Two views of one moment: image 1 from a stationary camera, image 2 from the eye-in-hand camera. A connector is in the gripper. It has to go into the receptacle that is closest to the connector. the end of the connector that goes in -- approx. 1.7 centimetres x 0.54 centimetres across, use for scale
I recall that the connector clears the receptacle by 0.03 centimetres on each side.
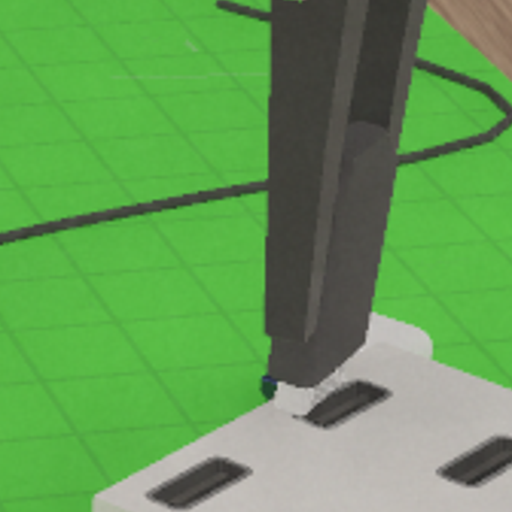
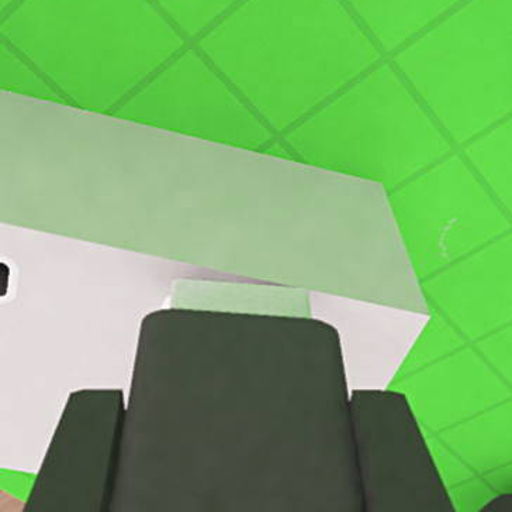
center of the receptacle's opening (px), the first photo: (342, 404)
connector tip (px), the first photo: (310, 392)
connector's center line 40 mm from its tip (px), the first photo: (349, 169)
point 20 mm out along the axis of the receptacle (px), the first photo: (355, 292)
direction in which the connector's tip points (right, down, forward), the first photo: [-0.06, 0.85, 0.52]
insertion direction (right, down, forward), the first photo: [-0.01, 0.87, 0.49]
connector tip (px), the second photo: (239, 297)
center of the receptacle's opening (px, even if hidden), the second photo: (233, 327)
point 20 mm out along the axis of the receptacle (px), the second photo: (234, 470)
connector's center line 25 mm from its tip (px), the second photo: (238, 497)
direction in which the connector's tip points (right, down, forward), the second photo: [0.02, -0.59, 0.81]
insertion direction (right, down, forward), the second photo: [0.01, -0.54, 0.84]
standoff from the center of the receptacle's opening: 0 mm
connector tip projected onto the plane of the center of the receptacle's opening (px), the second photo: (239, 295)
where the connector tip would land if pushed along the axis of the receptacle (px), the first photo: (309, 394)

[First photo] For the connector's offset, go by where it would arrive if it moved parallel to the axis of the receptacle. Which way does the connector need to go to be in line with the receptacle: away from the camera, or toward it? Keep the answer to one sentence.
It needs to go toward the camera.

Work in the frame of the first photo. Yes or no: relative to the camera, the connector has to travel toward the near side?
Yes

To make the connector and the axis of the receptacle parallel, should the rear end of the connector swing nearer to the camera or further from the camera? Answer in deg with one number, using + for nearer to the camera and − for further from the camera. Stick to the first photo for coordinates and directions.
-2

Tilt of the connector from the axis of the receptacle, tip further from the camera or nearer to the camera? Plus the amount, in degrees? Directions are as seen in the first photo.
further, 2 degrees

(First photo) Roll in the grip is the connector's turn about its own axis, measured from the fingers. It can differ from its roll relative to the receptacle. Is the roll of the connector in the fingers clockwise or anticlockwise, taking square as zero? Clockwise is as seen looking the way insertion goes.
clockwise

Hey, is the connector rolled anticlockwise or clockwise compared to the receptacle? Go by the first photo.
anticlockwise

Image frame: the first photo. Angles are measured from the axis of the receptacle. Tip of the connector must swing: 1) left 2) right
2
